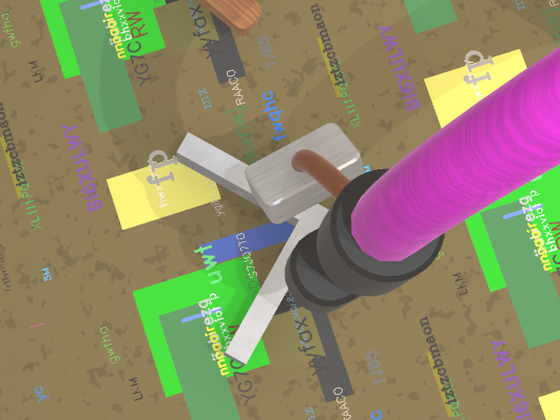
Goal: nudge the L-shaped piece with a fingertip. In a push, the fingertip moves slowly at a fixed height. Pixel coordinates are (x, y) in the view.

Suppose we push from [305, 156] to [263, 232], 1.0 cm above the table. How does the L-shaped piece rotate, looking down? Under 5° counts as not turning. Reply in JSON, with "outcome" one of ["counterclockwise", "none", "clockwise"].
{"outcome": "none"}
